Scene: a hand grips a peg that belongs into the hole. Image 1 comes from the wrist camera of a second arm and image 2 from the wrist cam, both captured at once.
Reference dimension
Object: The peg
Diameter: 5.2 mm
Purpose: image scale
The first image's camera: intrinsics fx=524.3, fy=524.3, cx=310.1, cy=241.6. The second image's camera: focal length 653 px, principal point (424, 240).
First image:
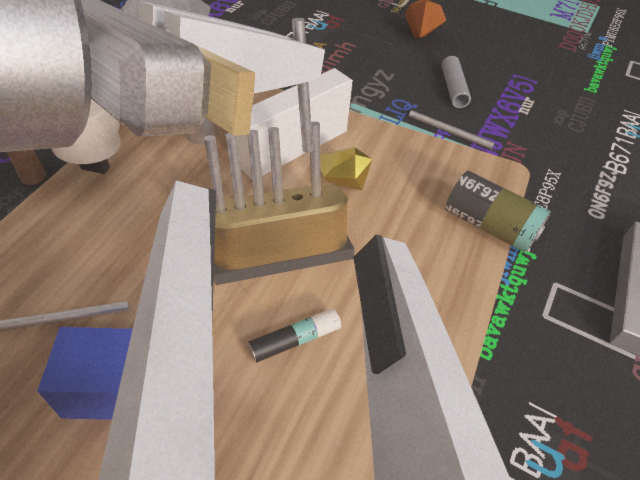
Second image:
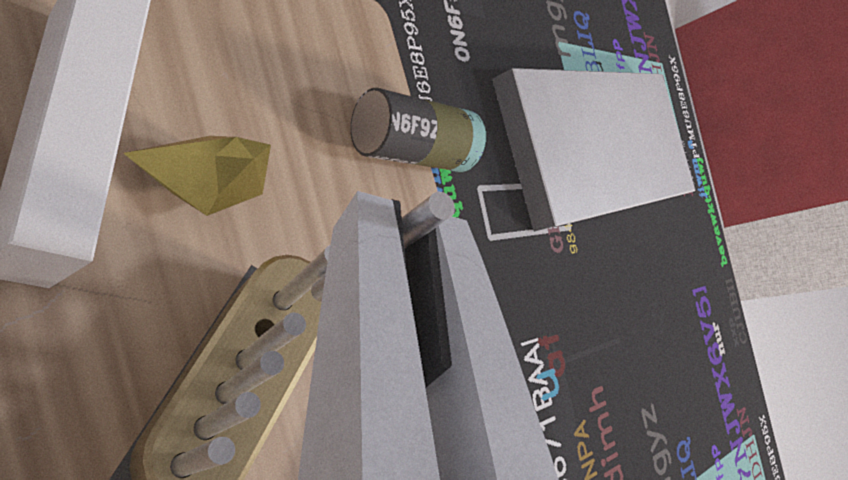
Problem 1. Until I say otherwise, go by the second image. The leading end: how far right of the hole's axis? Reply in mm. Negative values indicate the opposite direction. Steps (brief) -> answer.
Leading end at (320, 291), hole at (265, 329)
Gap along the axis ≈ 28.0 mm
Pushed straight in, it lands at (285, 319)
Its miss has a component of 19.1 px right
Scale that way ≈ 3.53 px/mm
Offset = 19.1 / 3.53 = 5.4 mm
=> 5.4

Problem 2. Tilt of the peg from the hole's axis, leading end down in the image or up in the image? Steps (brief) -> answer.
Leading end at (320, 291)
50 mm back along its center line: (414, 225)
If it were straight, that would be at (416, 214)
The difference has a component of 10.5 px down in the image
At about 4.88 px/mm, that's 10.5 / 4.88 = 2.2 mm
Its tail end leans asin(2.2 / 50) = 3° that way, so its leading end points up in the image
=> Up

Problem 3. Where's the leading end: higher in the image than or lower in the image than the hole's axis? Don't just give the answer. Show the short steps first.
Leading end at (320, 291), hole at (265, 329)
Gap along the axis ≈ 28.0 mm
Pushed straight in, it lands at (285, 319)
Its miss has a component of 12.1 px up in the image
Scale that way ≈ 3.48 px/mm
Offset = 12.1 / 3.48 = 3.5 mm
=> Higher

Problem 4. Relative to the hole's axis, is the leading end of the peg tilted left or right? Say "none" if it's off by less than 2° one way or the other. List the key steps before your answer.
Leading end at (320, 291)
50 mm back along its center line: (414, 225)
If it were straight, that would be at (416, 214)
The difference has a component of 2.3 px left
At about 4.88 px/mm, that's 2.3 / 4.88 = 0.5 mm
Its tail end leans asin(0.5 / 50) = 1° that way, so its leading end points right
=> none
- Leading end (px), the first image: (307, 149)
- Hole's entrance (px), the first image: (297, 197)
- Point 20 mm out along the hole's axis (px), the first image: (295, 162)
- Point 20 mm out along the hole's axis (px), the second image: (288, 310)
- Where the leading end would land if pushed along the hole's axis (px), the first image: (309, 198)

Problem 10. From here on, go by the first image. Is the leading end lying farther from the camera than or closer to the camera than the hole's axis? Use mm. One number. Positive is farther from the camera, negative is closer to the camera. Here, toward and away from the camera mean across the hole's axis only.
-2.1
